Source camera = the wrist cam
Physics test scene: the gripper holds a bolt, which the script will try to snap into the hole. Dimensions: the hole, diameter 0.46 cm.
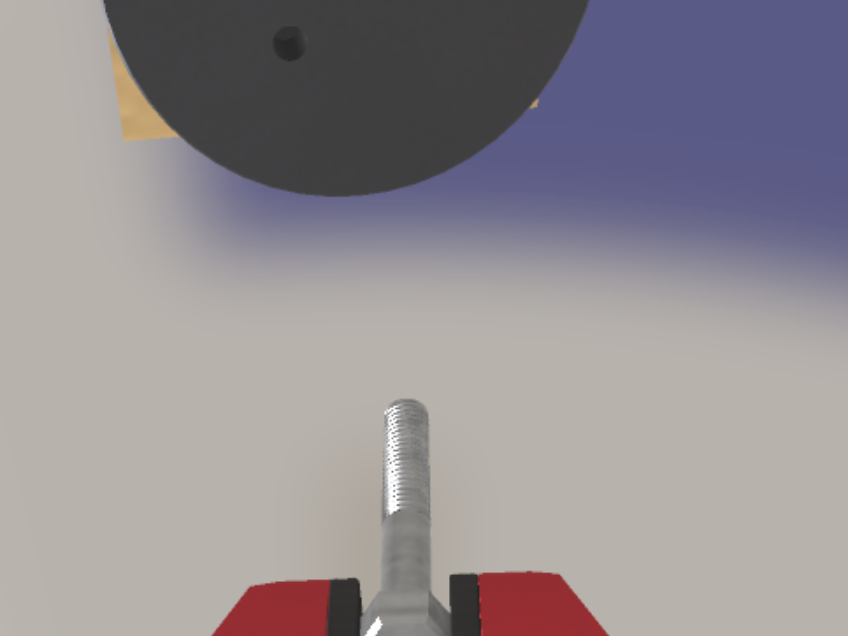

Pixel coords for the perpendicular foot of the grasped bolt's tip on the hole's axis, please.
(403, 415)
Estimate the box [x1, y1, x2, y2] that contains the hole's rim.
[272, 25, 307, 61]
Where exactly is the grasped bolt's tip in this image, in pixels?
(406, 415)
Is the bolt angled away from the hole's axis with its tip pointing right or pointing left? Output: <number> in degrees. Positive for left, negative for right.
-10
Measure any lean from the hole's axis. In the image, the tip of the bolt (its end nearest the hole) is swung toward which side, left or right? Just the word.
right
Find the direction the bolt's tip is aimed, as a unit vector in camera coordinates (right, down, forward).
[0.01, -0.70, 0.71]
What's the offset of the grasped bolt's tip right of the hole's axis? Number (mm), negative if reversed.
0
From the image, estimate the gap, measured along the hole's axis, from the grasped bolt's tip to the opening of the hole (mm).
81
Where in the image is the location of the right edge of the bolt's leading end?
(428, 411)
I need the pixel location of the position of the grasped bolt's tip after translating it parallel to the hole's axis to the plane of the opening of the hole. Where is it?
(292, 43)
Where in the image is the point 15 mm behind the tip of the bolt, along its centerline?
(406, 530)
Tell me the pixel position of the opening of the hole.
(290, 43)
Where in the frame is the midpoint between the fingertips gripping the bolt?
(405, 593)
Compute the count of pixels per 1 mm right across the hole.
7.6
